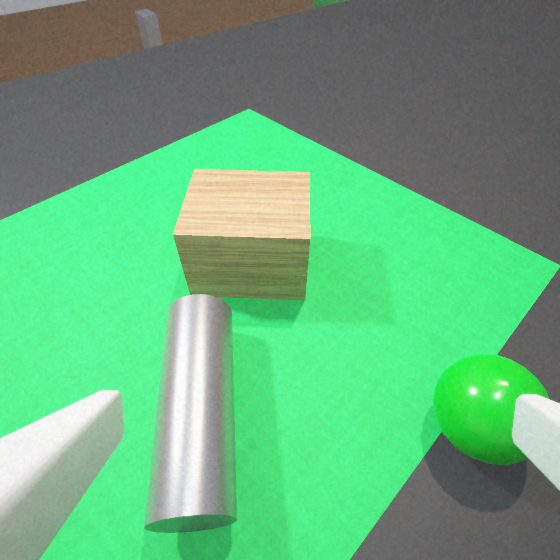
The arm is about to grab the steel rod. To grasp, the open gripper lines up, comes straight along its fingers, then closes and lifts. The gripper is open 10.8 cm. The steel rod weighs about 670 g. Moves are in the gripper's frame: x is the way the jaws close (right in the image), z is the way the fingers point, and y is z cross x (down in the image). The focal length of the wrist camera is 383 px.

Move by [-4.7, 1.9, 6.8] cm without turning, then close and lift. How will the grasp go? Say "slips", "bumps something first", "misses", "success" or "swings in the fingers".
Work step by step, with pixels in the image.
Open fingertips: [85, 374] and [319, 377]
Their height above the table: 2.1 cm
Way in: clear.
The fingers overlap it by 2.9 cm from their tips.
Width at the pads: 3.3 cm
Once gripped, the pads press on it about 5° from head-on.
Weight: about 670 g
Center of mass: [196, 400]
The pads can hold that.
Answer: success

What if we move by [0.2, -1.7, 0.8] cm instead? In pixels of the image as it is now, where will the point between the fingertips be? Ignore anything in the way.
[323, 346]

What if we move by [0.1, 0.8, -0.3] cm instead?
[321, 446]
